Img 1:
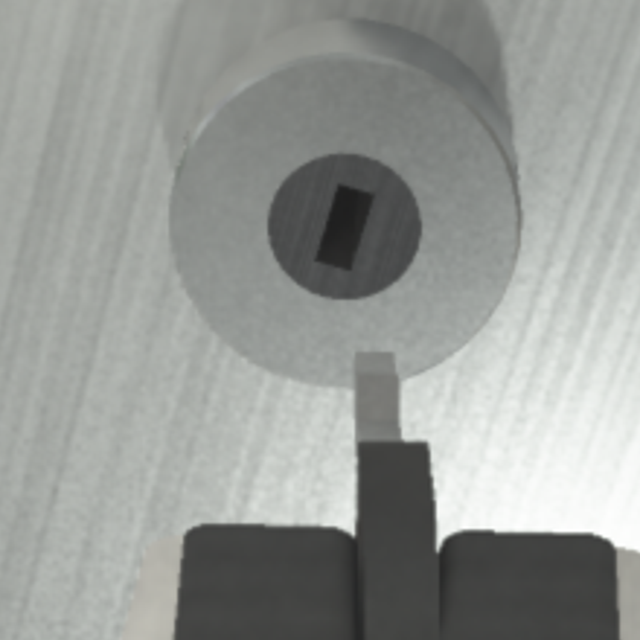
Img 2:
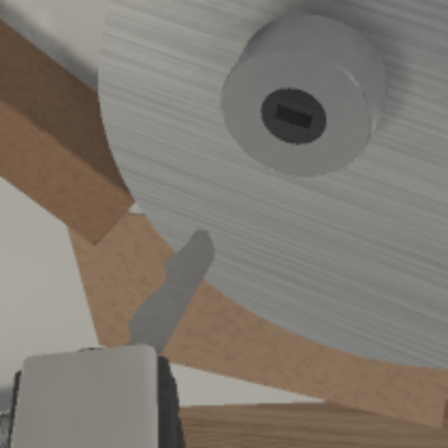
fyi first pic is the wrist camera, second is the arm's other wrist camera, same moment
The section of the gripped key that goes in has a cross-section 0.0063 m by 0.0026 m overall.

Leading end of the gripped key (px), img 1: (373, 365)
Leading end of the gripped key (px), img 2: (202, 236)
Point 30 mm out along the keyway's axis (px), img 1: (331, 369)

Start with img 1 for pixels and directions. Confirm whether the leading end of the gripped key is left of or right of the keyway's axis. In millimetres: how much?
2.8 mm right
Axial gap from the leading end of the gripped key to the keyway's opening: 36.5 mm
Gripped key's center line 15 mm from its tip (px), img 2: (166, 298)
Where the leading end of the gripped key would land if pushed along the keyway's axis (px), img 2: (276, 101)

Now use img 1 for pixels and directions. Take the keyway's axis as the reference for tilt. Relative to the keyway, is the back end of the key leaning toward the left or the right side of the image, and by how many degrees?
Toward the right side, 2.7 degrees
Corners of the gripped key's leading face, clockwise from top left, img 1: (354, 352), (393, 352), (393, 378), (353, 378)
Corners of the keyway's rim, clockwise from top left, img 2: (277, 104), (313, 116), (309, 129), (273, 117)
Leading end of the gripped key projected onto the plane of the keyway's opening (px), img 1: (383, 191)

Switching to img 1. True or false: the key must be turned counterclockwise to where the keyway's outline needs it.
False

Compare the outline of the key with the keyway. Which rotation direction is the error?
Counterclockwise

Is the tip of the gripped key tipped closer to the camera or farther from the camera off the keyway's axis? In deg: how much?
0.2 degrees closer
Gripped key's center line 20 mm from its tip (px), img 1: (382, 494)
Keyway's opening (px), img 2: (293, 116)
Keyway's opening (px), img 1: (344, 227)

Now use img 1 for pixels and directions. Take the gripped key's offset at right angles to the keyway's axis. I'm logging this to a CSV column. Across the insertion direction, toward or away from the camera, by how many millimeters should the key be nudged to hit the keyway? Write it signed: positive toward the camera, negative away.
-3.2
